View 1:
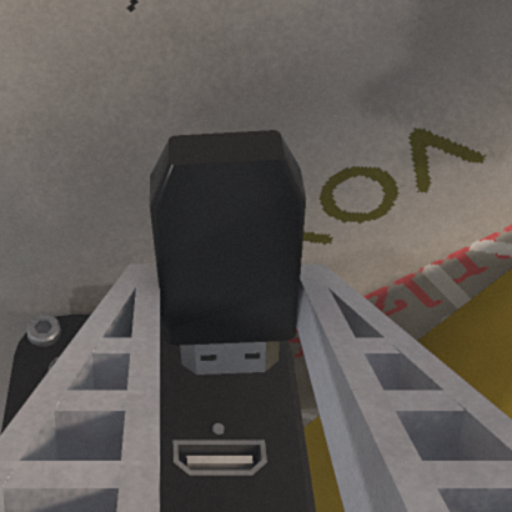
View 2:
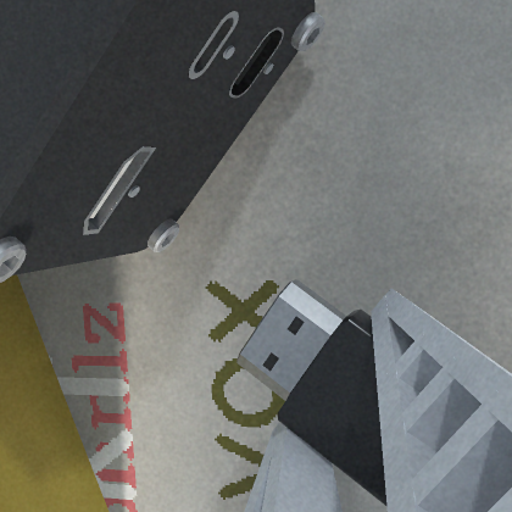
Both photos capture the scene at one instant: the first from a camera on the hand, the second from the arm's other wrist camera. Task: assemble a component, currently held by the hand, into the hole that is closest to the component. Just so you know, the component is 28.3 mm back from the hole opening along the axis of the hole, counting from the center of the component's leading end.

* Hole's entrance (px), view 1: (219, 457)
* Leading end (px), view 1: (229, 361)
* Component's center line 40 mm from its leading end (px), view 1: (225, 152)
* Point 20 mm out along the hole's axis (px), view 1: (226, 392)
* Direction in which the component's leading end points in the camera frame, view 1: [0.07, 0.74, 0.67]
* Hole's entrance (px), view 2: (115, 191)
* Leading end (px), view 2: (263, 321)
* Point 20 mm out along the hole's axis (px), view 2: (218, 281)
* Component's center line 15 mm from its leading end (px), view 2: (352, 389)
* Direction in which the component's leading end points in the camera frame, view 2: [-0.79, -0.59, 0.19]
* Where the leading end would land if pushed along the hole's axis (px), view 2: (115, 191)
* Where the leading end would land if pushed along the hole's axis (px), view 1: (220, 457)

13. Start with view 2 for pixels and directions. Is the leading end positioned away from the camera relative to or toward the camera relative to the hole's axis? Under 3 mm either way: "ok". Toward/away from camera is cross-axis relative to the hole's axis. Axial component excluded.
ok

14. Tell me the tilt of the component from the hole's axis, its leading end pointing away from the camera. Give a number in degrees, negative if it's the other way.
+1

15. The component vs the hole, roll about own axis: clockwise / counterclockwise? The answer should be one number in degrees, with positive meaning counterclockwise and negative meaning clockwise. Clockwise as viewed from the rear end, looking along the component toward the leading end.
0

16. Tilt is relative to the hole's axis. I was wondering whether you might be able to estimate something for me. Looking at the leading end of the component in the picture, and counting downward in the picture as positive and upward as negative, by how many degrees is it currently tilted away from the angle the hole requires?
+4°

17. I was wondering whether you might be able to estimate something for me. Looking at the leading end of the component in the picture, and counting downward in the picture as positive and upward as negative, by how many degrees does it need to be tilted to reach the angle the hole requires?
-4°
